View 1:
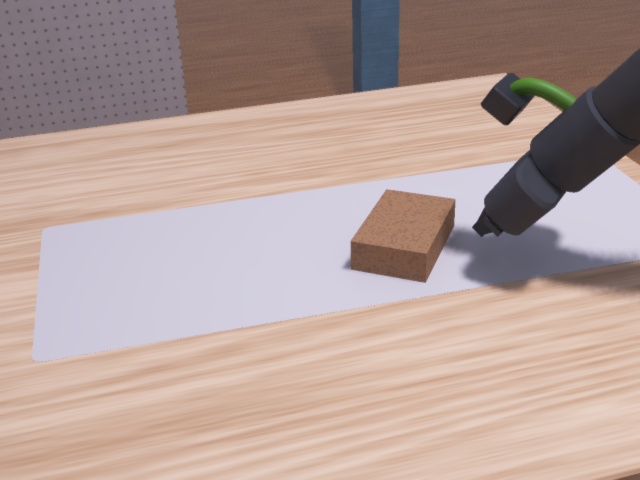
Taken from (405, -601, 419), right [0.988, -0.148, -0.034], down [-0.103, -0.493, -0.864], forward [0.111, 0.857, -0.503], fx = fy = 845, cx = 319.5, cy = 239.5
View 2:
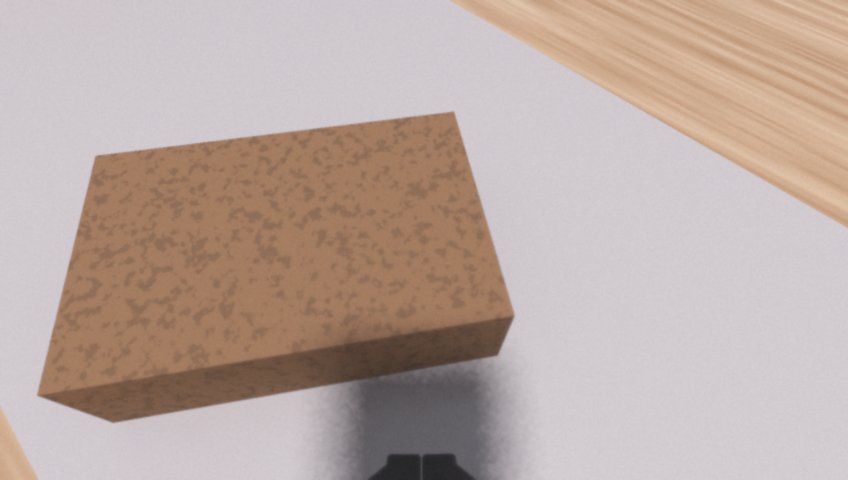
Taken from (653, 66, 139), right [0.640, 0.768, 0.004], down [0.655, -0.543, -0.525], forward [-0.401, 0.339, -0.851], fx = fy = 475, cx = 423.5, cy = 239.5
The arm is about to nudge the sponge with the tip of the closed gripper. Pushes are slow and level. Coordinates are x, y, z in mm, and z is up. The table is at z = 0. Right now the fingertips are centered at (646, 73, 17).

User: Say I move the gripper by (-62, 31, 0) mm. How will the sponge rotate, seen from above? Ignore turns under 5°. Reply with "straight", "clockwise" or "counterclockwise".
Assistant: counterclockwise

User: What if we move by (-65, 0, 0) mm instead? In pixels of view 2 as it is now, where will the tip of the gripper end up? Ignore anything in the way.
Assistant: (275, 283)

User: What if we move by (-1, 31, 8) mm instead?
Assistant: (517, 380)
